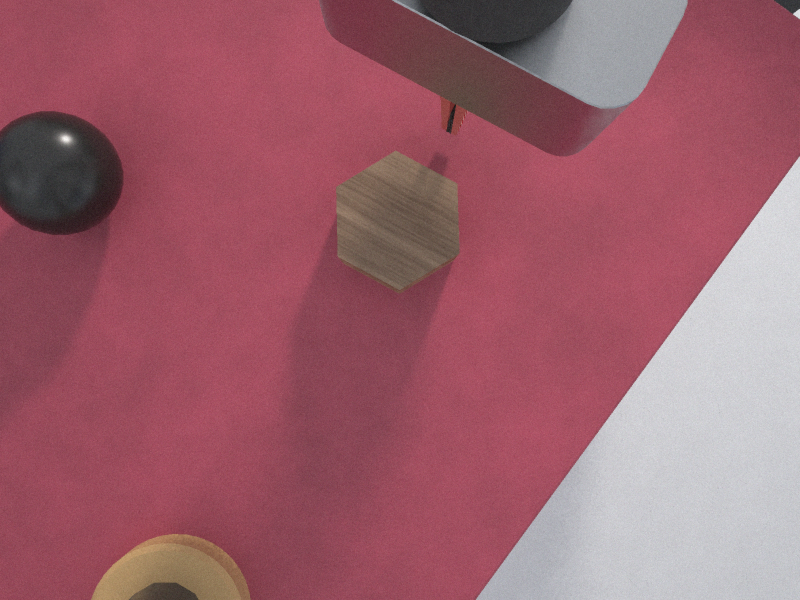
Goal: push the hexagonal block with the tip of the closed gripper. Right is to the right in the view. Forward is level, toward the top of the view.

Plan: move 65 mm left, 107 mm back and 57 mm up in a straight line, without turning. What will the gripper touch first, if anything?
The hexagonal block
